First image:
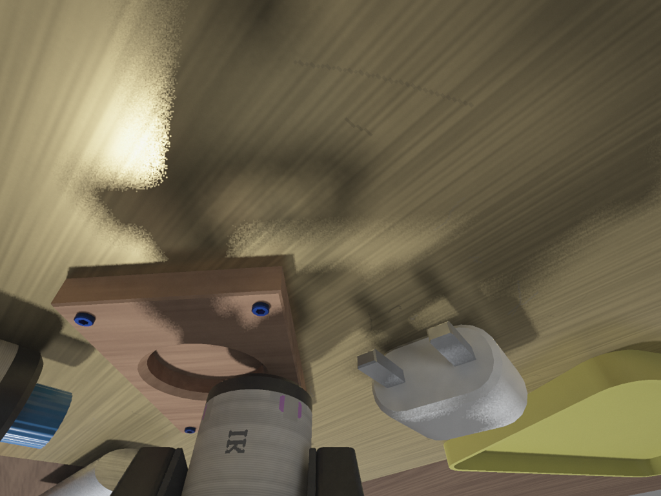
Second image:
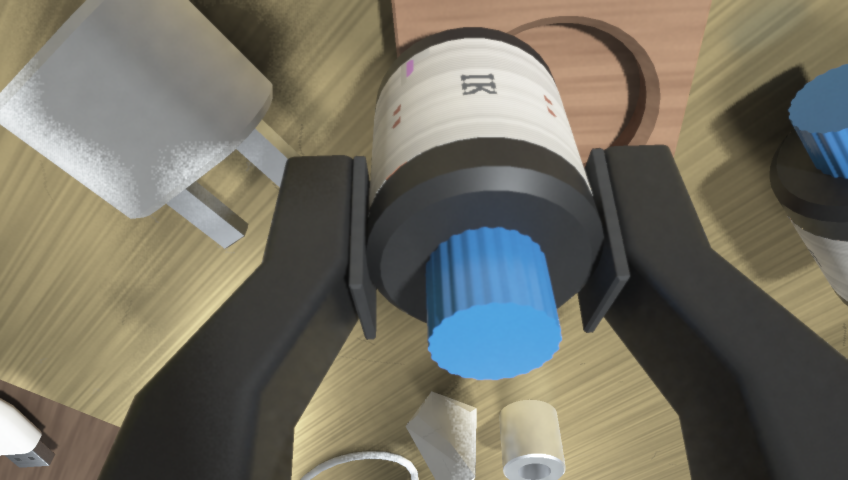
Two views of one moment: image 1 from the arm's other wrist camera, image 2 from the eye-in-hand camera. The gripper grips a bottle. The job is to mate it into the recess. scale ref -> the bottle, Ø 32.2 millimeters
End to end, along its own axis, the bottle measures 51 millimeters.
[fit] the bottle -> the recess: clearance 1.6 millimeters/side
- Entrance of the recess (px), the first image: (205, 376)
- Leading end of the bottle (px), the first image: (261, 396)
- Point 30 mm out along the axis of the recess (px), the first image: (182, 490)
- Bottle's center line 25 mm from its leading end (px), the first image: (248, 489)
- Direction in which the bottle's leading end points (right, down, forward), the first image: [0.00, -0.66, 0.75]
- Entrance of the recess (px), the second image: (553, 118)
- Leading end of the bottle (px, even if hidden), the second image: (465, 106)
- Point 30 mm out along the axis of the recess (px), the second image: (580, 217)
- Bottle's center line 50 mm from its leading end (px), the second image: (493, 335)
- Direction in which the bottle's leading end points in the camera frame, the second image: [-0.02, -0.71, 0.70]
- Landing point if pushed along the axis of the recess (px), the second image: (464, 93)
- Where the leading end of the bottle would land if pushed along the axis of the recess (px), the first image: (262, 381)
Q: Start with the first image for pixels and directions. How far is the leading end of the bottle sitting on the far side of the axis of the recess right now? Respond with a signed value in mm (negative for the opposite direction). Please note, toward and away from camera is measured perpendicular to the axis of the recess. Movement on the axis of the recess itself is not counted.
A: 1
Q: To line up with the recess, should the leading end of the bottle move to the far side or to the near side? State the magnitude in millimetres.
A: Near side, 1 mm
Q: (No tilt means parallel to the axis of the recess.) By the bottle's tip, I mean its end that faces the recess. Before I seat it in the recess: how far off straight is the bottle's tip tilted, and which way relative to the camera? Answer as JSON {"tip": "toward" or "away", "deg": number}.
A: {"tip": "away", "deg": 3}
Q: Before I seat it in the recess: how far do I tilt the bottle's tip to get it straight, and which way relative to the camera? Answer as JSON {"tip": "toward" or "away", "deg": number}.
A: {"tip": "toward", "deg": 3}
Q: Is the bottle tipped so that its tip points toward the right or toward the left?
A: Its tip points toward the right.
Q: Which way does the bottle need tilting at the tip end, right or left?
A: Left
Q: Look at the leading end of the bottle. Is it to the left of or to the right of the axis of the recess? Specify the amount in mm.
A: Right, 18 mm
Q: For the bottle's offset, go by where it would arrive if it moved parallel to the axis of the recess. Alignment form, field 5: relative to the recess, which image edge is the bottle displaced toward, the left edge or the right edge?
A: Right edge
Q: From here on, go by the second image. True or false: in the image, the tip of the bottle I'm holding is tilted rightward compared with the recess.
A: False
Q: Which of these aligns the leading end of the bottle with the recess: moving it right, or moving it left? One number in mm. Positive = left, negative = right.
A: -16
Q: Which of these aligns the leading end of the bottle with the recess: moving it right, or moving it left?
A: Right
